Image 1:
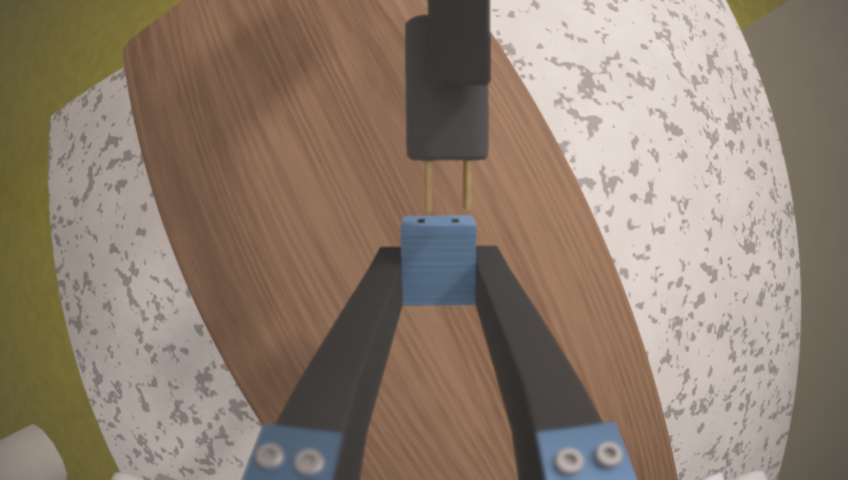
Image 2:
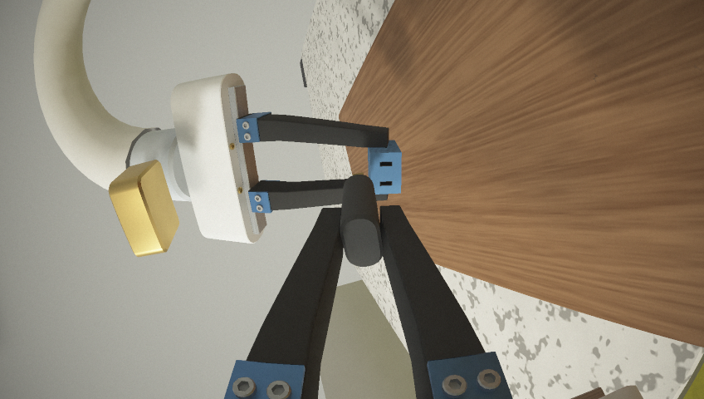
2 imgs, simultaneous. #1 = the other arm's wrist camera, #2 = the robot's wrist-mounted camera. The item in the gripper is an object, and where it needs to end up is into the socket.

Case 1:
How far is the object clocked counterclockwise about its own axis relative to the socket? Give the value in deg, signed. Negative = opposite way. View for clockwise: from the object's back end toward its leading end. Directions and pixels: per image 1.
8
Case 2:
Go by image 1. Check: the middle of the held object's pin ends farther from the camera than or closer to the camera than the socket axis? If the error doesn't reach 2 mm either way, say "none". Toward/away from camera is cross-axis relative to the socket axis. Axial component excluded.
Closer
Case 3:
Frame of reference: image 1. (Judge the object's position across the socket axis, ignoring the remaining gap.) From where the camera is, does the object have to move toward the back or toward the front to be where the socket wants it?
back
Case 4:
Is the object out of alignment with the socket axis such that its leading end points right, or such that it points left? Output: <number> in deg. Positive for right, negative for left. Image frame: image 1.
-1
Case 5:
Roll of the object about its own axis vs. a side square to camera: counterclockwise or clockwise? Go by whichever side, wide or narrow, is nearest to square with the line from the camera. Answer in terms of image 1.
Counterclockwise
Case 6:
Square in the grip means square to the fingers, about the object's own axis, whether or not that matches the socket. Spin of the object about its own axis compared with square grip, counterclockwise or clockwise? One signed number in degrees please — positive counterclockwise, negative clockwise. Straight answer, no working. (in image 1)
8
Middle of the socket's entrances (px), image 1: (438, 220)
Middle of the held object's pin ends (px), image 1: (447, 210)
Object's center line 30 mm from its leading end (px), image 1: (447, 117)
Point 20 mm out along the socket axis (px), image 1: (437, 166)
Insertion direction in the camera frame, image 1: [0.02, 0.97, 0.25]
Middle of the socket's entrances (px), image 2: (386, 173)
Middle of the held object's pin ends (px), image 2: (360, 184)
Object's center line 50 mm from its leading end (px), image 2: (361, 228)
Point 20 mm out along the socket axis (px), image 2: (390, 186)
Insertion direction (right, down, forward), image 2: [-0.01, -0.43, 0.90]
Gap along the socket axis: 6.7 mm
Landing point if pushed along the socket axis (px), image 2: (359, 179)
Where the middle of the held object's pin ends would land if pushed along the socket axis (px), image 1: (447, 230)
